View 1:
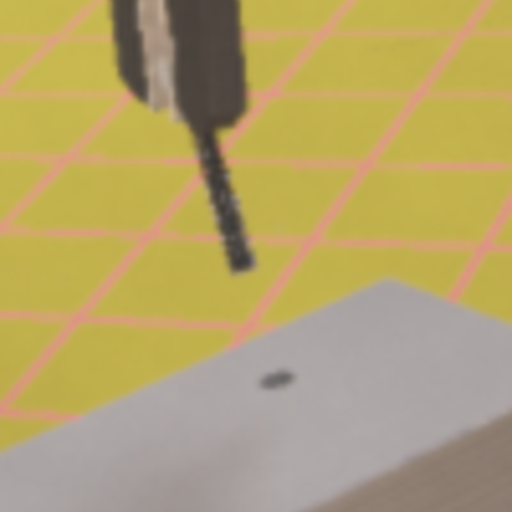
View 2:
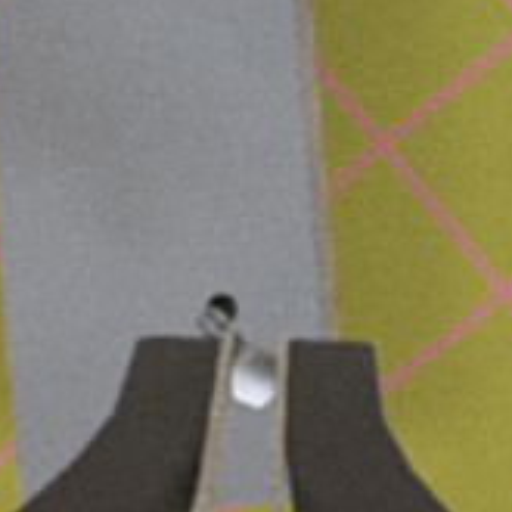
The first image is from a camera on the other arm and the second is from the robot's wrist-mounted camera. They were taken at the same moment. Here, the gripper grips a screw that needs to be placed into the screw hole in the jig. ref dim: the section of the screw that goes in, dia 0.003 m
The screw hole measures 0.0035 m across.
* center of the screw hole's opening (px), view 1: (276, 380)
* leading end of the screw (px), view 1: (244, 271)
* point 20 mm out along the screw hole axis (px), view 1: (237, 189)
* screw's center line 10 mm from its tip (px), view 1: (214, 169)
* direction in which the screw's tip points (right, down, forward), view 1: [0.29, 0.93, 0.21]
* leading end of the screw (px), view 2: (210, 322)
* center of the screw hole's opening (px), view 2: (222, 308)
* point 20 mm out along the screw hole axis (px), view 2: (210, 353)
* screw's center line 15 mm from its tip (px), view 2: (241, 361)
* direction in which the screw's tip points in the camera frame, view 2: [-0.23, -0.04, 0.97]
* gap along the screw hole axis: 12.2 mm
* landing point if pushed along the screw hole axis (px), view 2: (217, 297)
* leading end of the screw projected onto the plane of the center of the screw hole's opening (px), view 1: (268, 386)

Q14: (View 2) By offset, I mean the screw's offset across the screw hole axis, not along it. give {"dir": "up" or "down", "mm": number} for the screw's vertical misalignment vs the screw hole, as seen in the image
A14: {"dir": "up", "mm": 1.3}

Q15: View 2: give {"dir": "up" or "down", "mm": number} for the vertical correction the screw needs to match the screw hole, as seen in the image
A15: {"dir": "down", "mm": 1.3}

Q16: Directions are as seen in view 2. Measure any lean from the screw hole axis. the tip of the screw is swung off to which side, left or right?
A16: left

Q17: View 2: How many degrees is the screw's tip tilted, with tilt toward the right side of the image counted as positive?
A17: -14.3°

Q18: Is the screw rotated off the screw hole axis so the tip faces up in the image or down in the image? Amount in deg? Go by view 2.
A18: 1.1° up
